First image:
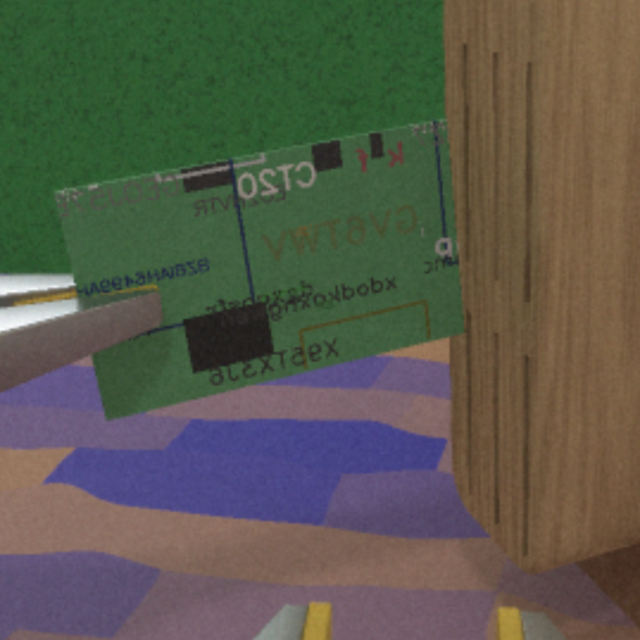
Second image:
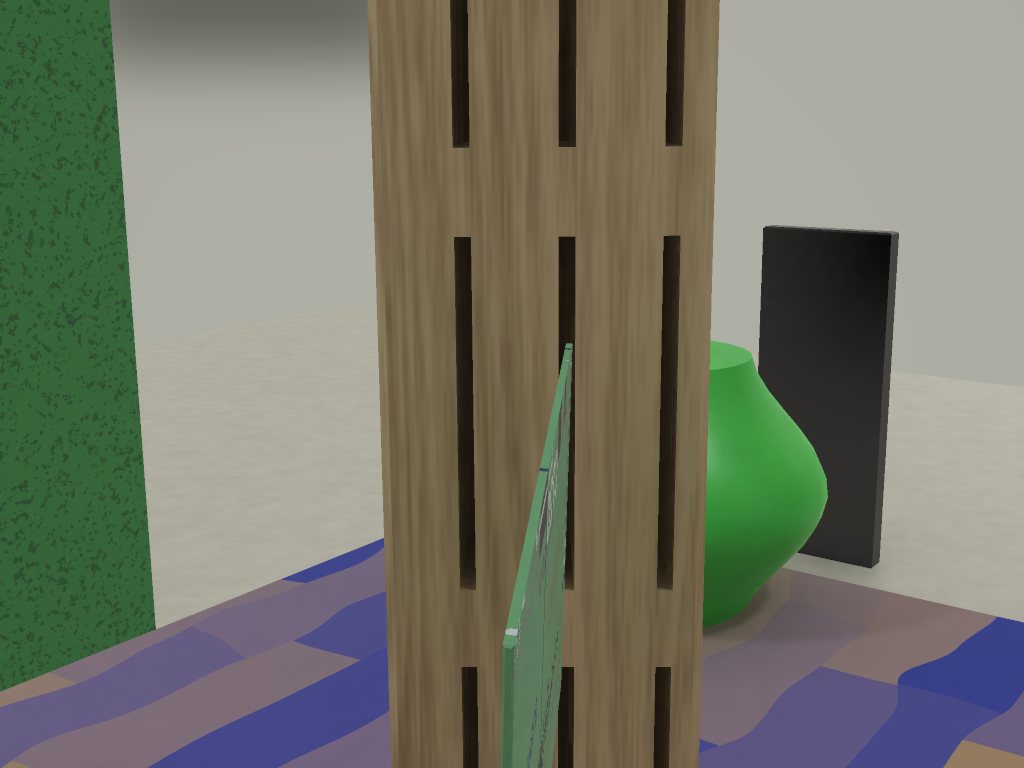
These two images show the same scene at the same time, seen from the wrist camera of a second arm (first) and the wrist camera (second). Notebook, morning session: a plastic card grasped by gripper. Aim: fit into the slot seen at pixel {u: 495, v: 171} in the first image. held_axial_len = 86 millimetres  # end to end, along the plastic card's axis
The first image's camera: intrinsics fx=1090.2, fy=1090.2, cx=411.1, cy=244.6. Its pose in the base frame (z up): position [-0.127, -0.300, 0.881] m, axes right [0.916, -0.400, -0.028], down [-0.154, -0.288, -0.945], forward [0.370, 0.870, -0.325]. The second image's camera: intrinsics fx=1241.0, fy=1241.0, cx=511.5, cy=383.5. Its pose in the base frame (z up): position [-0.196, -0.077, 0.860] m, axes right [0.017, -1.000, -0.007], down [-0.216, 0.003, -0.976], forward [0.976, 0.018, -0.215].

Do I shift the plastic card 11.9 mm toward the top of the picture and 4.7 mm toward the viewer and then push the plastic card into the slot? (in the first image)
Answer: Not yet. Tilt the plastic card's back end 3° toward the top of the picture and 6° toward the viewer, pivoting on its tip. Then make that move, and push it straight in.
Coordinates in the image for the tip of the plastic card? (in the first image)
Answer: (455, 229)
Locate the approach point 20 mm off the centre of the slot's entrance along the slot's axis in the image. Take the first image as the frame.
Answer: (417, 183)
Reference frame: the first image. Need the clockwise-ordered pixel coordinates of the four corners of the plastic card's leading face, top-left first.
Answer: (446, 124), (447, 125), (464, 327), (463, 326)
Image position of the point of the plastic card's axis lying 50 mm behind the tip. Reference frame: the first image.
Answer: (246, 275)
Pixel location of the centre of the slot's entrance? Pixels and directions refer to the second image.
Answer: (566, 419)
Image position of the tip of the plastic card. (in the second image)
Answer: (563, 520)
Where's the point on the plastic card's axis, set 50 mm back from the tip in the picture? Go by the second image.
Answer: (537, 704)
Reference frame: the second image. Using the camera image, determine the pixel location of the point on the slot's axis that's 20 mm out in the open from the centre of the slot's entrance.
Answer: (570, 454)
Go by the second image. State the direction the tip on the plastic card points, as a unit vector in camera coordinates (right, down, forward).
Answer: [0.10, -0.29, 0.95]
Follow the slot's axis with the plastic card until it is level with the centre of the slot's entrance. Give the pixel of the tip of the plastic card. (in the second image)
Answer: (562, 499)
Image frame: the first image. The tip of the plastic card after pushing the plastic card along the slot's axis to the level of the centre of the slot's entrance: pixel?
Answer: (494, 223)
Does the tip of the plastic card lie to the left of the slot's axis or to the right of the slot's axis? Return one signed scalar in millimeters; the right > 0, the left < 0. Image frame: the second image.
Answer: -1.8
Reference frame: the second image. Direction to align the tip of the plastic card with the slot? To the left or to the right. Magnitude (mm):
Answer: right, 1.8 mm
